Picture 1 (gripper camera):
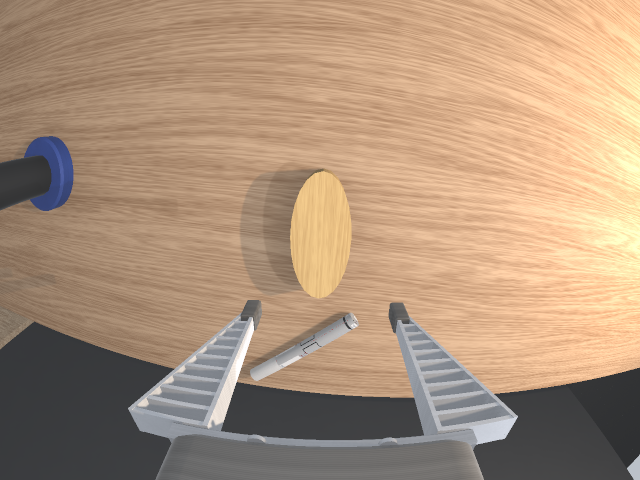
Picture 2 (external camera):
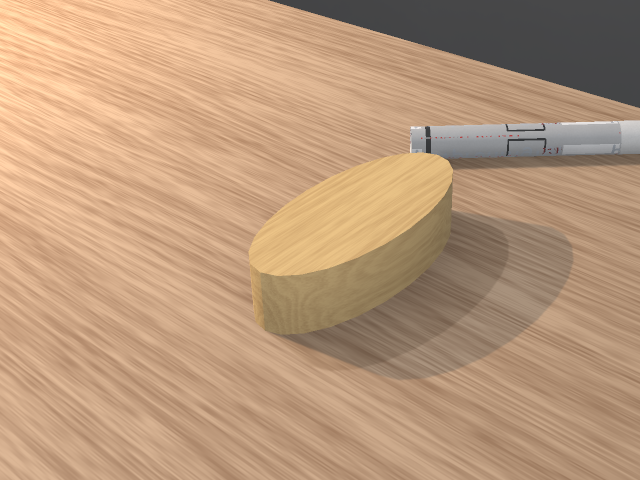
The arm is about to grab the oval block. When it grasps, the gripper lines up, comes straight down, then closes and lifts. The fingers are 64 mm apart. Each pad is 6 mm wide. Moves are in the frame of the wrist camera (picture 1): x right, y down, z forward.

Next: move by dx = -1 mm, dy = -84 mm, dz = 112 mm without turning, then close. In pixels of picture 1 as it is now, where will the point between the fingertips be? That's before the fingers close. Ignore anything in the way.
(321, 182)

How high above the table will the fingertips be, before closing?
12 mm

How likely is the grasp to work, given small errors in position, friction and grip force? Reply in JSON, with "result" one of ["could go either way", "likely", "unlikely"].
{"result": "could go either way"}

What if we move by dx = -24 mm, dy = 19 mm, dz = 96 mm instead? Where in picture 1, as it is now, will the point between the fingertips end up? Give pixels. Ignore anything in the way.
(294, 305)

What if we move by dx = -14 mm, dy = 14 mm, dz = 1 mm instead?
(296, 335)

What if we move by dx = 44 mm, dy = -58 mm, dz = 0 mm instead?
(412, 194)

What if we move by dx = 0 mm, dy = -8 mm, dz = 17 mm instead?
(324, 288)

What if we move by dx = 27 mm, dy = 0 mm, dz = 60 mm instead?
(362, 290)

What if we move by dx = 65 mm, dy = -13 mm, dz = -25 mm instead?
(470, 287)

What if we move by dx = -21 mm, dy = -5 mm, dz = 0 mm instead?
(282, 299)

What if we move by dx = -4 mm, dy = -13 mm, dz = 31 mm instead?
(317, 276)
